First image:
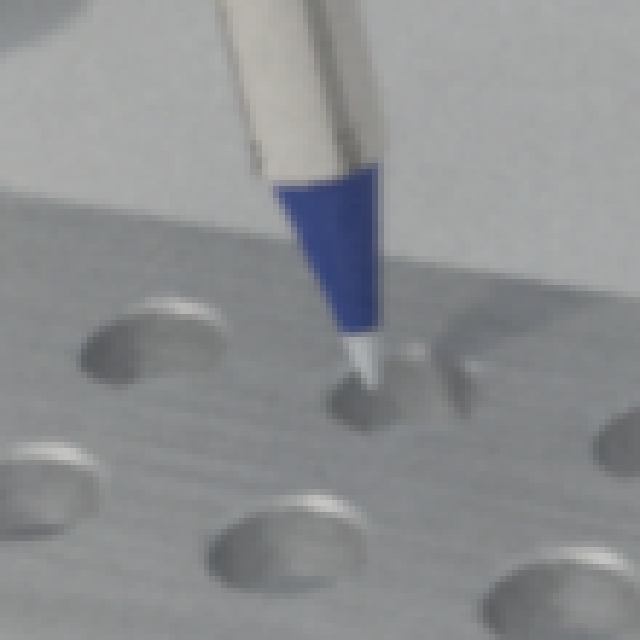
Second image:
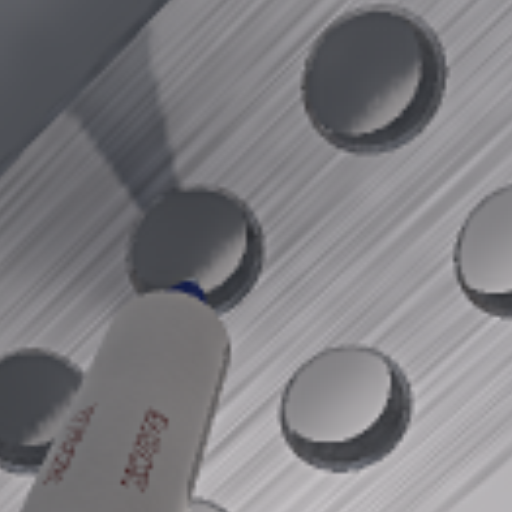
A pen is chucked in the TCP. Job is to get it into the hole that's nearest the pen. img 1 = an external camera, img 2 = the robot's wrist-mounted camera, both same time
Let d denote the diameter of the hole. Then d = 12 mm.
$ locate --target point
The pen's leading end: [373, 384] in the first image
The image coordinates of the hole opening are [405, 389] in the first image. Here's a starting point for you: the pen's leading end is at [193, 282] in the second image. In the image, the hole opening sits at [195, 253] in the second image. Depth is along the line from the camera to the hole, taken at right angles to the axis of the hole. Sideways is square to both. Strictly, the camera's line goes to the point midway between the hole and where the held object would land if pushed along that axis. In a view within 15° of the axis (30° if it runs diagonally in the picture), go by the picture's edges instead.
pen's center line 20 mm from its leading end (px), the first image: [321, 151]
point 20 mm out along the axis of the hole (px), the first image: [388, 173]
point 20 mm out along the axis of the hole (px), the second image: [221, 308]
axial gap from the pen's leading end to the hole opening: 1.2 mm
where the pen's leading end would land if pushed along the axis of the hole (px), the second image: [192, 279]
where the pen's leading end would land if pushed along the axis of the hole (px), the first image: [374, 396]

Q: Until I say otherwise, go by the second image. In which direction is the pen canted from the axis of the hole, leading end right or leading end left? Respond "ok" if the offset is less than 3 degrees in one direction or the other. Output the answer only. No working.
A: right

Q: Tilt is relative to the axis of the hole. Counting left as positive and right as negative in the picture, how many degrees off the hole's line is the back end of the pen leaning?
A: 13.1°

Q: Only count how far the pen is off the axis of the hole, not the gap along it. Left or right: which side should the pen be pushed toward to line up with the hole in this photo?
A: right

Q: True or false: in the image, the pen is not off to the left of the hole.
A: False

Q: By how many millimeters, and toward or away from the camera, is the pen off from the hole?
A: 2.2 mm away from the camera.

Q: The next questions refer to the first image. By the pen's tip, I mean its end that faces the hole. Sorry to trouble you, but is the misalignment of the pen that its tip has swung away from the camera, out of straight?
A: No

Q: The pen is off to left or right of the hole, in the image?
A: Left
